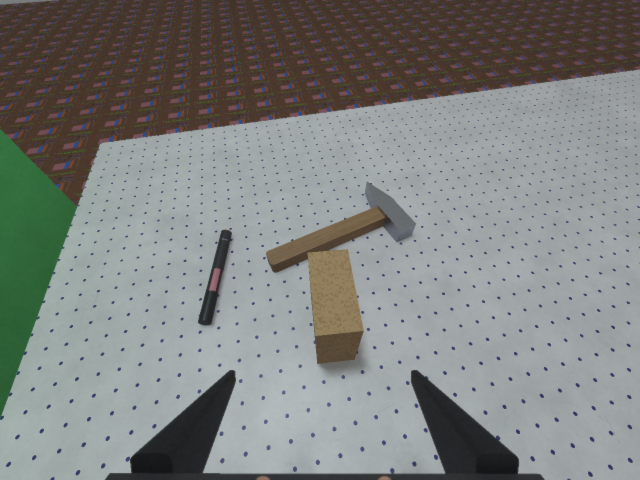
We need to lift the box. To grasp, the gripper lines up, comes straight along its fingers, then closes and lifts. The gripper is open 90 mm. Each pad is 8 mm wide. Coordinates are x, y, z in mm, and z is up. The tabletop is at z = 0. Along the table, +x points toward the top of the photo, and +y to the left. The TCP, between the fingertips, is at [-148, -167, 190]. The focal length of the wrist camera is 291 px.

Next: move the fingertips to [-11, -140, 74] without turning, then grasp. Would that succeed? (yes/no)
no
